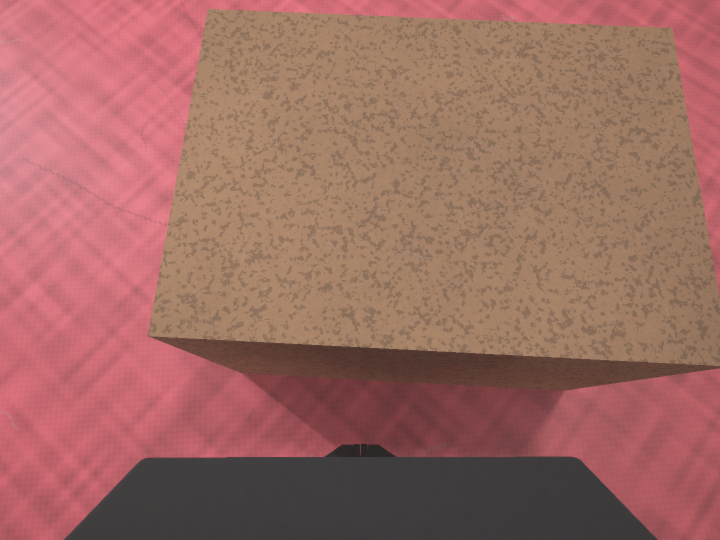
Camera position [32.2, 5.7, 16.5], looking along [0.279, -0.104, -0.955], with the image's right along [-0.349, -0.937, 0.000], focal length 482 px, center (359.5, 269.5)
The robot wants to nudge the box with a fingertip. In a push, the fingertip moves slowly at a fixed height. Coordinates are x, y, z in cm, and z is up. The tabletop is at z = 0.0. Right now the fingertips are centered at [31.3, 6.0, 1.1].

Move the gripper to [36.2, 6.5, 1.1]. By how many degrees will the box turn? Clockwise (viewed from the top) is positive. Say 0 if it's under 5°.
17

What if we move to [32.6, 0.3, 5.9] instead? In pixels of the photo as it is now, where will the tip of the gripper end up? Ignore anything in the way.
[578, 315]
